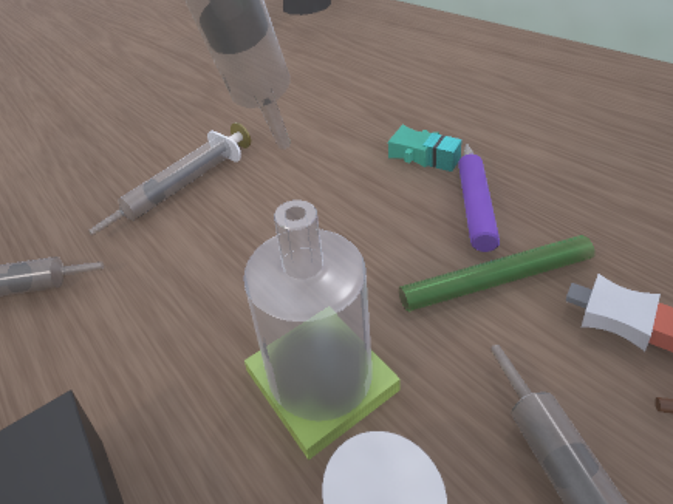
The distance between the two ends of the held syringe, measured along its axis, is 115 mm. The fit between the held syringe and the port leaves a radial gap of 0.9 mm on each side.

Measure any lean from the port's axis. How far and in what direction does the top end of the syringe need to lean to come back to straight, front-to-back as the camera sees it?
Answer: 15° away from the camera

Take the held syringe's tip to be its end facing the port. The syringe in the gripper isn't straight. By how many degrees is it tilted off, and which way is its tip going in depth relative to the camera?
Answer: 15°, tip away from the camera

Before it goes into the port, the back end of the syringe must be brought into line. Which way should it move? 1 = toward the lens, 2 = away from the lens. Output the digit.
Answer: 2

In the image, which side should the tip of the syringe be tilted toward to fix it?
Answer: Left

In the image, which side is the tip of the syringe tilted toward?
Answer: Right
